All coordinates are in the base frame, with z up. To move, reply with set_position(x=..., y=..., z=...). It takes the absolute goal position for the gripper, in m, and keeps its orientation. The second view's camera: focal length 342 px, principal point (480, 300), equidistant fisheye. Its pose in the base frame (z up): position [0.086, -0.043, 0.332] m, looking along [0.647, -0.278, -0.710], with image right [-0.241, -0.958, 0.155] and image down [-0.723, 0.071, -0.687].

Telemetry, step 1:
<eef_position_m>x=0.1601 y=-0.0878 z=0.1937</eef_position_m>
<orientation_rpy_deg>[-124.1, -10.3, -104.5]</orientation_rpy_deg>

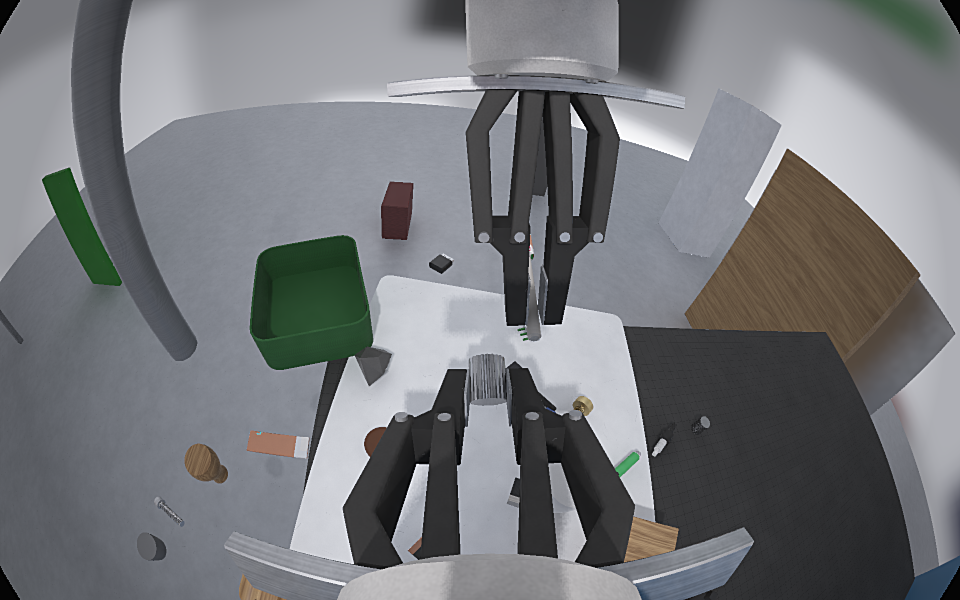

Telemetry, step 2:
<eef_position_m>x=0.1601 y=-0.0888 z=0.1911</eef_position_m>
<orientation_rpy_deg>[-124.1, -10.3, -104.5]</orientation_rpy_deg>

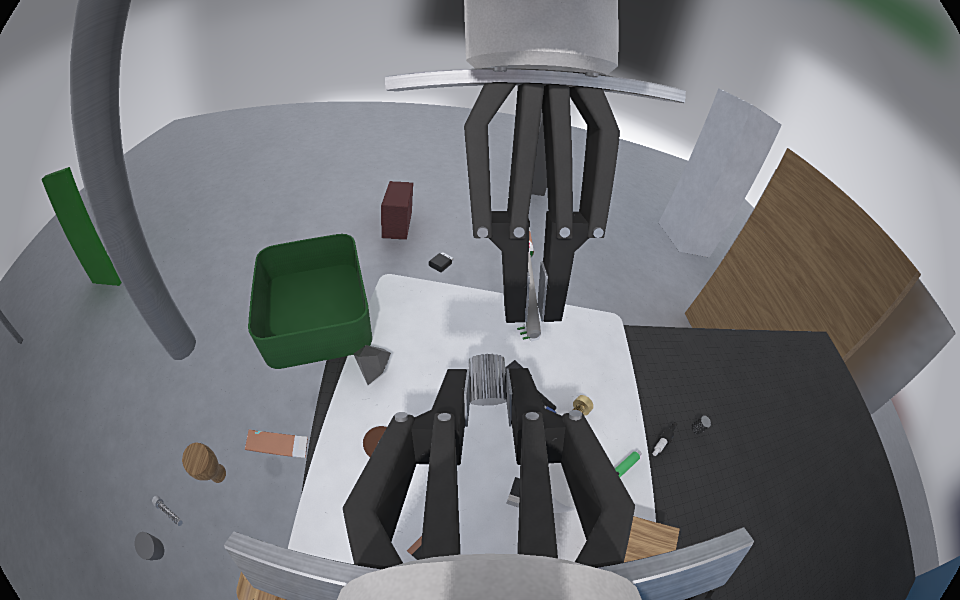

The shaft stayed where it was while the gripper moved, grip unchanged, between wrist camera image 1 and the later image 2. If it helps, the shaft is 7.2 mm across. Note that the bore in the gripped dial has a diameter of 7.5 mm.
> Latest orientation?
[-124.1, -10.3, -104.5]
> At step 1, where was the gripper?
x=0.1601 y=-0.0878 z=0.1937
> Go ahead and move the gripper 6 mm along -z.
set_position(x=0.1601, y=-0.0888, z=0.1851)
